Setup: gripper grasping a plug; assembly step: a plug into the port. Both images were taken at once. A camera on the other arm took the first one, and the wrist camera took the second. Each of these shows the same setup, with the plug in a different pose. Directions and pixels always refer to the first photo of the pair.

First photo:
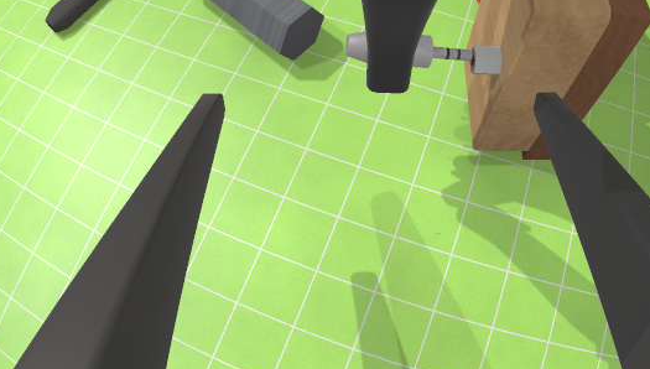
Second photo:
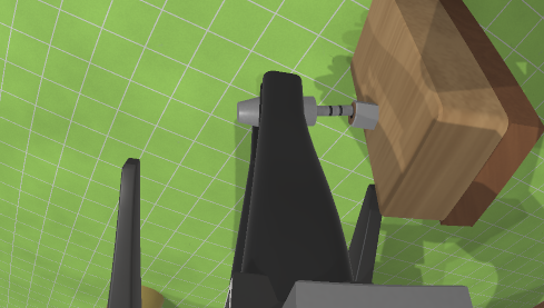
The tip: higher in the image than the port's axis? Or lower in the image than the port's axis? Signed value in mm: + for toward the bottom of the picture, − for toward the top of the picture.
-1
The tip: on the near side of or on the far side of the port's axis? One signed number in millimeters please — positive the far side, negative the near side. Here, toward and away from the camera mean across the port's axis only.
1
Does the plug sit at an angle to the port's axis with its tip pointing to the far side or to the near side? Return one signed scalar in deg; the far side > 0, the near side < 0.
10
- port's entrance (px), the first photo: (472, 59)

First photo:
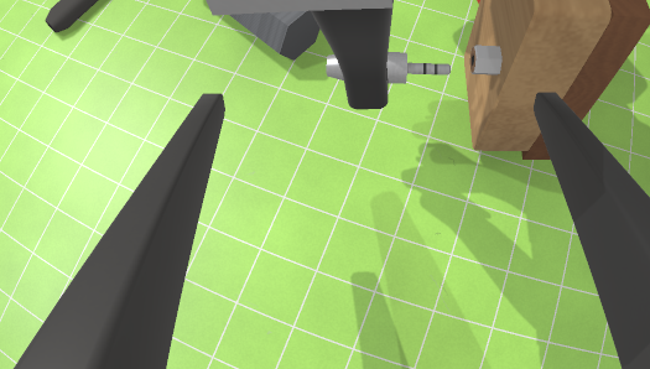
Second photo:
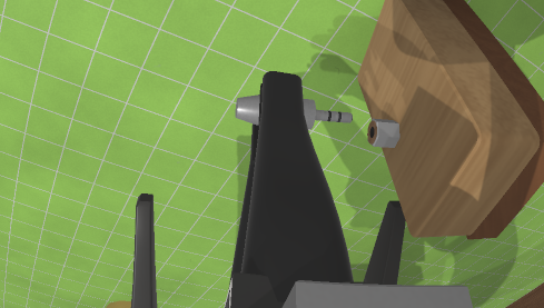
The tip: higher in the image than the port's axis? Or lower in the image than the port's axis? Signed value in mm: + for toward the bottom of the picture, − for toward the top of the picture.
3
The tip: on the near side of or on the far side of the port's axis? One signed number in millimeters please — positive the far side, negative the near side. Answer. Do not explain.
5
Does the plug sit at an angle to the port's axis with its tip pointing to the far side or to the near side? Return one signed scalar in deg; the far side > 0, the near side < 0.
0
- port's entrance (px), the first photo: (472, 59)
